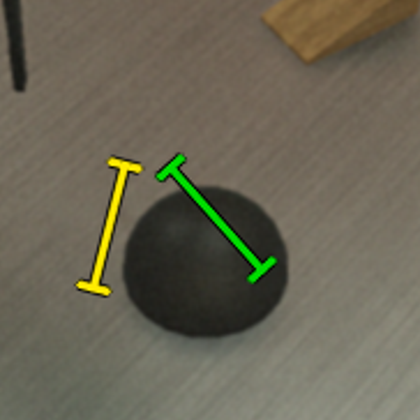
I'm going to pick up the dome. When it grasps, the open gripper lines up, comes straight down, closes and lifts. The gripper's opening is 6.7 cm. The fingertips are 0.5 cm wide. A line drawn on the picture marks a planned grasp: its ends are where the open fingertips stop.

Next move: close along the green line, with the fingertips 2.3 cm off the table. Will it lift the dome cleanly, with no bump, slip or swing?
No
